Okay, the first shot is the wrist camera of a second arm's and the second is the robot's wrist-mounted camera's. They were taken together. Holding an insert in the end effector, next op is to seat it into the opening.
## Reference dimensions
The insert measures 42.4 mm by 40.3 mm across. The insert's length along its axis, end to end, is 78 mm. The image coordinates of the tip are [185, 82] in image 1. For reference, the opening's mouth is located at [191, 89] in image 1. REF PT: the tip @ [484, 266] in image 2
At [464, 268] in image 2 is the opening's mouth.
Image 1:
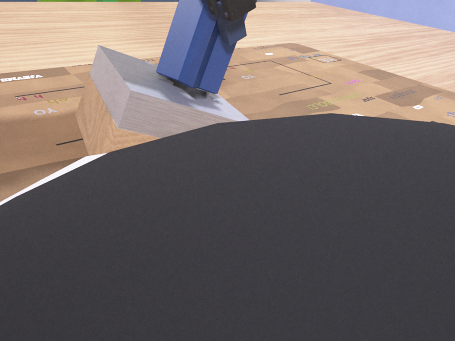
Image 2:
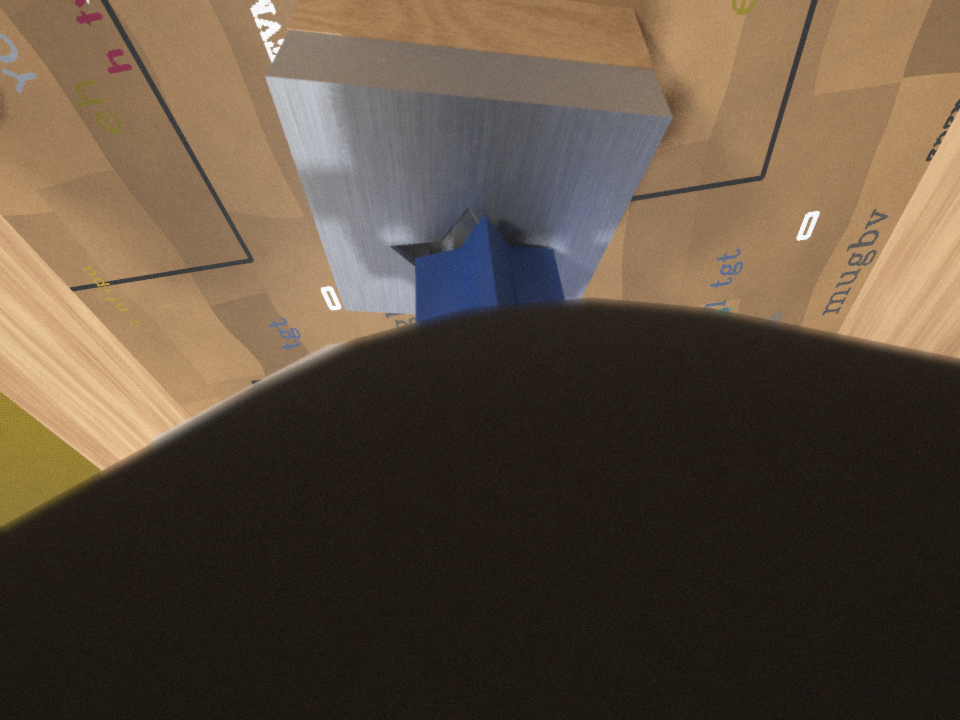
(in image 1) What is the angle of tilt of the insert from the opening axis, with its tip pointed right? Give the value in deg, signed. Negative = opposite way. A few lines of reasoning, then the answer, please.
Tip at [185, 82]
30 mm back along its center line: [201, 37]
If it were straight, that would be at [202, 37]
The difference has a component of 1.8 px left
At about 1.62 px/mm, that's 1.8 / 1.62 = 1.1 mm
Its back end leans asin(1.1 / 30) = 2° that way, so its tip points right
=> 2

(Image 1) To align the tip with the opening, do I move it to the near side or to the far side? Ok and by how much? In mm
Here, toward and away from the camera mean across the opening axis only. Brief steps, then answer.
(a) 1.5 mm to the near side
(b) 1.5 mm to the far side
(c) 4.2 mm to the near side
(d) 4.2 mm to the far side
Image 1: tip at [185, 82], opening at [191, 89]
Image 2: tip at [484, 266], opening at [464, 268]
Let g be the gap along the axis, d the offset away from image 1's camera, and s the offset to the right in image 1
s ≈ -5.6 mm
In image 1 it looks 2.5 mm out along the axis: 0.98 g + 0.18 d = 2.5
In image 2 it looks 6.4 mm across the axis (right is positive): 0.87 d - 0.49 s = 6.4
Solving: g = 1.8 mm, d = 4.2 mm
=> c

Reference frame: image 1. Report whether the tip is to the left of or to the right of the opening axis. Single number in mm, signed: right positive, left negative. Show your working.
Tip at [185, 82], opening at [191, 89]
Gap along the axis ≈ 1.8 mm
Pushed straight in, it lands at [184, 85]
Its miss has a component of 8.8 px left
Scale that way ≈ 1.56 px/mm
Offset = 8.8 / 1.56 = 5.6 mm
=> -5.6

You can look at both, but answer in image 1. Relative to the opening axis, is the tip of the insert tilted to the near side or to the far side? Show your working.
If it were straight, the insert would be seen about 80° from end-on
It's seen about 85° from end-on
Its back end leans 85 - 80 = 5° to the far side, so its tip points to the near side
=> near side

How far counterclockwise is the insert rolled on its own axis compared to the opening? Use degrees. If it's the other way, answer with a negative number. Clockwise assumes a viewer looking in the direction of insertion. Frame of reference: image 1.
5

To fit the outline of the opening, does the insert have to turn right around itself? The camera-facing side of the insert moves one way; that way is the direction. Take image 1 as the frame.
no
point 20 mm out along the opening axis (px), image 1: [203, 60]
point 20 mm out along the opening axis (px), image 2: [462, 317]
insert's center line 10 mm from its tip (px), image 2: [487, 291]
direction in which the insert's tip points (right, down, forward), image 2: [-0.09, -0.87, 0.48]
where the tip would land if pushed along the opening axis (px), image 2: [484, 262]
